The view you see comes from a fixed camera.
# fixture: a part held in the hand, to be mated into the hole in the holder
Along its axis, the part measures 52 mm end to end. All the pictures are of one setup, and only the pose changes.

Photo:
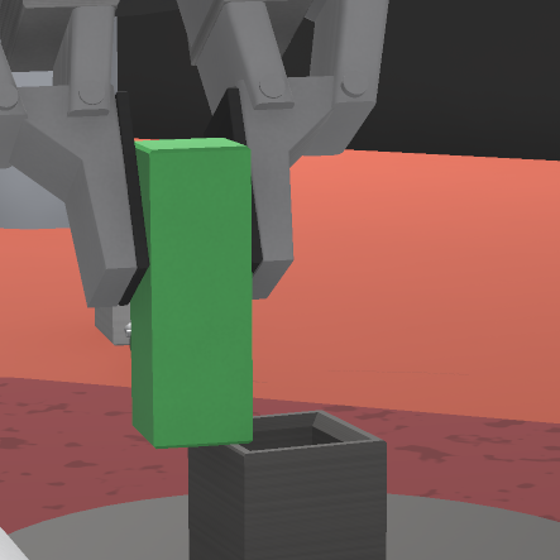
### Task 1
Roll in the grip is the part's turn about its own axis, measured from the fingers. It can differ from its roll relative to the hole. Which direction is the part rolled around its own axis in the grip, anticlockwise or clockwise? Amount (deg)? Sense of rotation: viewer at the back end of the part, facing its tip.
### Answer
0°

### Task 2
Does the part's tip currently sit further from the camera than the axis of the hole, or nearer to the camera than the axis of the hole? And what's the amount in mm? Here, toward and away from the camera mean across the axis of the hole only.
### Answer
Nearer, 6.8 mm

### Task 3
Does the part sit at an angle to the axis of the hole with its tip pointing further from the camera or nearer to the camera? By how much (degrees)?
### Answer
0°

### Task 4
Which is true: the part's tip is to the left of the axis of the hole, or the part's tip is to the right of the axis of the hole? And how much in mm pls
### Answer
Left, 16.5 mm

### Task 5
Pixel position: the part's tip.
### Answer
x=191, y=436

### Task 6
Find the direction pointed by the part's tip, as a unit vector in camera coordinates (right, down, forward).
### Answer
[0.02, 0.99, 0.17]

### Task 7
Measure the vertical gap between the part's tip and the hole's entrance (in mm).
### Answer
0.7 mm

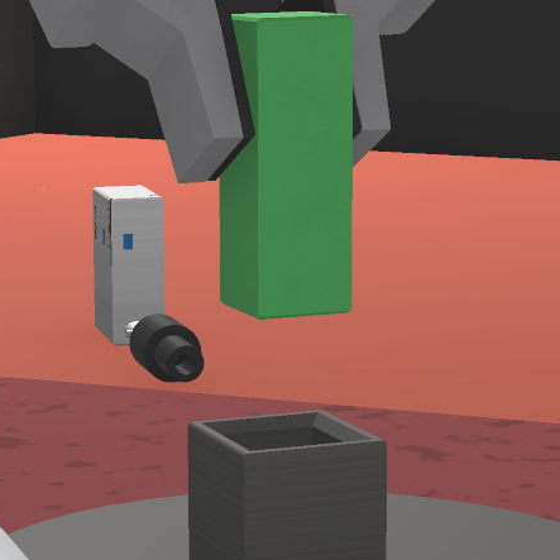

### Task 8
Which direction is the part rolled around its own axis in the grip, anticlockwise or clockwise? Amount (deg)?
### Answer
0°

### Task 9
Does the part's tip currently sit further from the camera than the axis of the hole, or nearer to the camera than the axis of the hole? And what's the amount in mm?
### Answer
0.0 mm

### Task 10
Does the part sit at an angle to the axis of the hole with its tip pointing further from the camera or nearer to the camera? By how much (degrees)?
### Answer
0°

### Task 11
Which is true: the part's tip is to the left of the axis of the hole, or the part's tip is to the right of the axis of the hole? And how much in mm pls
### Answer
0.0 mm

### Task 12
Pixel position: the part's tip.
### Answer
x=285, y=308

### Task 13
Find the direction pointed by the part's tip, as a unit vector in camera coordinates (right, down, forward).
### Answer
[0.02, 0.98, 0.17]

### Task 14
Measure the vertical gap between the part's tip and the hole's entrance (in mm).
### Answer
22.1 mm

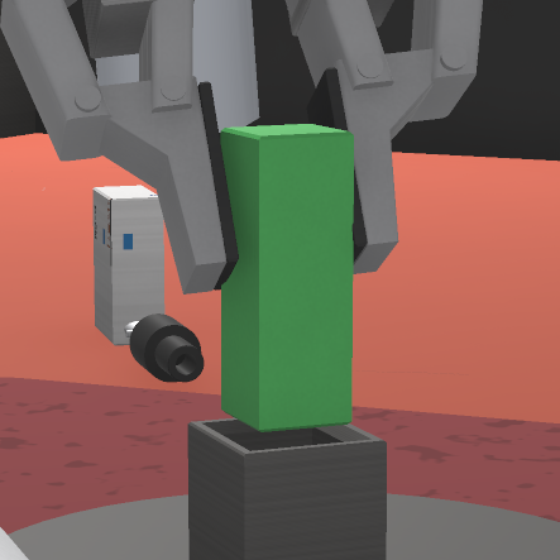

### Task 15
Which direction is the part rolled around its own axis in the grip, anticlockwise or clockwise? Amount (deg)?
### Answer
Anticlockwise, 12°

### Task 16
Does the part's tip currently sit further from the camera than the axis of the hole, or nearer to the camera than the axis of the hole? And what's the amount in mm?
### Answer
0.0 mm

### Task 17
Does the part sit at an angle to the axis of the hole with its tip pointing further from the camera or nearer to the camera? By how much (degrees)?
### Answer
0°

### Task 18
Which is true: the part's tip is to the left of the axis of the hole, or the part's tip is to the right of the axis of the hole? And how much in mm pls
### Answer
Right, 0.1 mm

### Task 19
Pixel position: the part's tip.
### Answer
x=285, y=418

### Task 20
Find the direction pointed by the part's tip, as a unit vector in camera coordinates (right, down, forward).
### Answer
[0.02, 0.98, 0.17]

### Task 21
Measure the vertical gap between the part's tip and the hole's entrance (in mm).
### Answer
2.2 mm

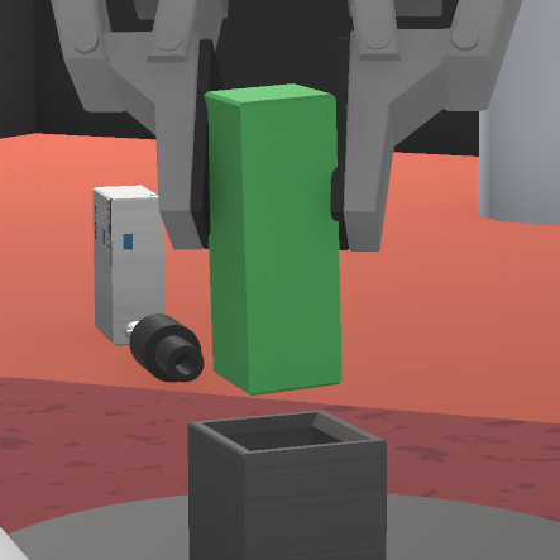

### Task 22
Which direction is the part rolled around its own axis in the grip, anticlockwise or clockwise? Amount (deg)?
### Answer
Anticlockwise, 28°

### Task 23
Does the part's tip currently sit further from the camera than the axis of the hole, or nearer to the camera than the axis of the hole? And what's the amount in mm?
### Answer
Further, 2.9 mm

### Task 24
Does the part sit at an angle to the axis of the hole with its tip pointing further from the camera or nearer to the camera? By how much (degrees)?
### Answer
Further, 3°

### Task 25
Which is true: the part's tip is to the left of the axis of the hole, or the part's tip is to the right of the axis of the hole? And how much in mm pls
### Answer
Left, 1.5 mm

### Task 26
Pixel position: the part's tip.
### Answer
x=276, y=379

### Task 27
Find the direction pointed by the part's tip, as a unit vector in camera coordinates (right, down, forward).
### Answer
[0.05, 0.97, 0.22]

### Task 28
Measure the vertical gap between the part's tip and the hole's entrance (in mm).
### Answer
8.7 mm

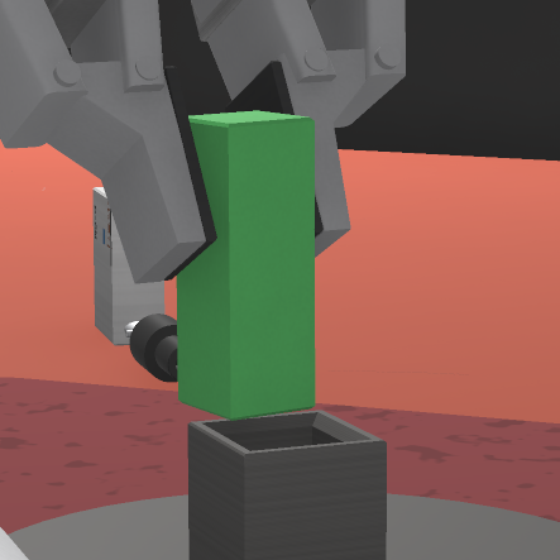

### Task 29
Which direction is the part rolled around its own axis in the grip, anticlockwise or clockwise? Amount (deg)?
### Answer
Anticlockwise, 5°

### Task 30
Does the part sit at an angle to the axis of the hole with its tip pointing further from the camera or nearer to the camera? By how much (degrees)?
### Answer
0°

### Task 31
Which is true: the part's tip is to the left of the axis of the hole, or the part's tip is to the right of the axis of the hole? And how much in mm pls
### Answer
Left, 6.9 mm

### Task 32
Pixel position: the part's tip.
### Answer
x=246, y=406

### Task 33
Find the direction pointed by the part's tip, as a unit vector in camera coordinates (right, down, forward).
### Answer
[0.03, 0.98, 0.18]

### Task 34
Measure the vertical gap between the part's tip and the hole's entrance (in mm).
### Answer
4.6 mm

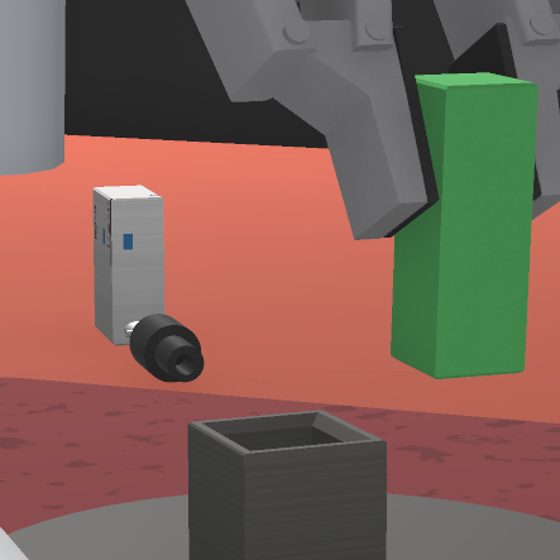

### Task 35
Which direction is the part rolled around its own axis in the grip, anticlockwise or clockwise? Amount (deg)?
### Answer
0°

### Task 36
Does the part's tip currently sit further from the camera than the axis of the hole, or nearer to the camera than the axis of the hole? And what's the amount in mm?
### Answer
Further, 9.9 mm

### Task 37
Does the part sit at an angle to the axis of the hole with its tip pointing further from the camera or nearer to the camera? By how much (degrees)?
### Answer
Further, 2°

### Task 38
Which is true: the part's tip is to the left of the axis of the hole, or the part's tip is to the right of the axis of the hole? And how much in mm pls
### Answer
Right, 30.2 mm

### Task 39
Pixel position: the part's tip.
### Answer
x=456, y=365

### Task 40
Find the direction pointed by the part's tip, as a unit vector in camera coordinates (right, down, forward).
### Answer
[0.00, 0.98, 0.21]

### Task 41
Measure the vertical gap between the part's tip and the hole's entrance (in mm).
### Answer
10.1 mm

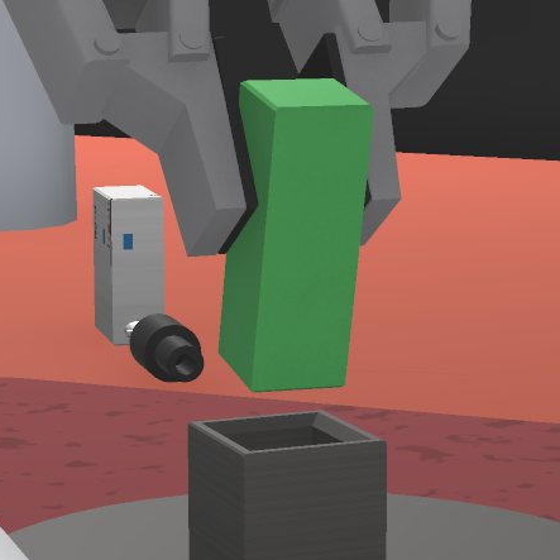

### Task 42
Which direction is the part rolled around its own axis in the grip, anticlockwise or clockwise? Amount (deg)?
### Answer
Anticlockwise, 1°

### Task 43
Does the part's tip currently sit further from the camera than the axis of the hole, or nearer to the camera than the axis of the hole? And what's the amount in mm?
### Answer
Further, 1.6 mm

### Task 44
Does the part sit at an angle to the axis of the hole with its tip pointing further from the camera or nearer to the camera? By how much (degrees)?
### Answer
Further, 11°

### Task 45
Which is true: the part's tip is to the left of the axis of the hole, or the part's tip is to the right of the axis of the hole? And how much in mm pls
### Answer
Left, 0.8 mm

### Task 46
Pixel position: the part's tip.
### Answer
x=280, y=372

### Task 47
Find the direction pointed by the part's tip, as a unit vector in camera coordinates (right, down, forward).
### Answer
[-0.05, 0.93, 0.36]

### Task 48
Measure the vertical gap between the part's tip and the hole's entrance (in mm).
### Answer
10.4 mm

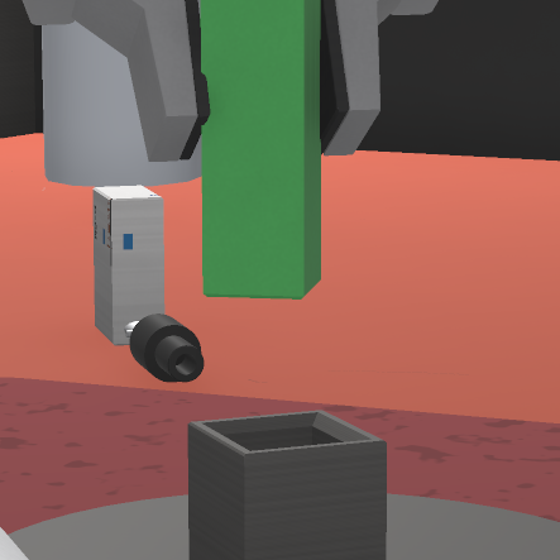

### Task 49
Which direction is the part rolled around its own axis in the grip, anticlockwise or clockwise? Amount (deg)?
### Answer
Clockwise, 24°

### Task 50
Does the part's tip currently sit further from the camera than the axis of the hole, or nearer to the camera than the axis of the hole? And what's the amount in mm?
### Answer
Nearer, 3.7 mm

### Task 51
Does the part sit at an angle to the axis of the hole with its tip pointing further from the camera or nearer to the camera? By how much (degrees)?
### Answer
0°

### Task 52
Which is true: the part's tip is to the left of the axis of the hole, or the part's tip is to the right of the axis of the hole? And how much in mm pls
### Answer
Left, 3.9 mm

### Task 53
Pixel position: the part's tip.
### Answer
x=262, y=290

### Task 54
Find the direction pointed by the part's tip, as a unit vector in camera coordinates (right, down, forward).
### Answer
[0.02, 0.98, 0.17]

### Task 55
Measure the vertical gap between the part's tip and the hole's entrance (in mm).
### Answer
26.1 mm
